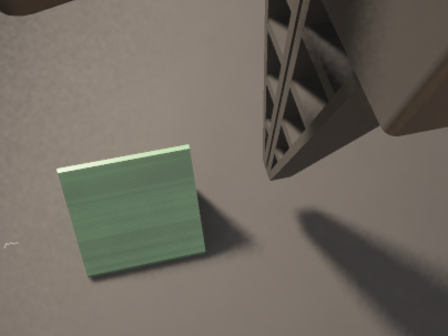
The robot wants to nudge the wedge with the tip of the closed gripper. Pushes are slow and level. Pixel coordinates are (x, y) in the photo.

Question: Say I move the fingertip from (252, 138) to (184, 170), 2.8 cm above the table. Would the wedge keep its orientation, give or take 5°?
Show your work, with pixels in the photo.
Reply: In the photo, it goes mostly left.
The center of mass is at (136, 207). Projected to the push's height, it's at (131, 194).
The push's line passes through the center of mass.
Pushing left, through the center of mass, slides it with almost no turn.
Answer: Yes
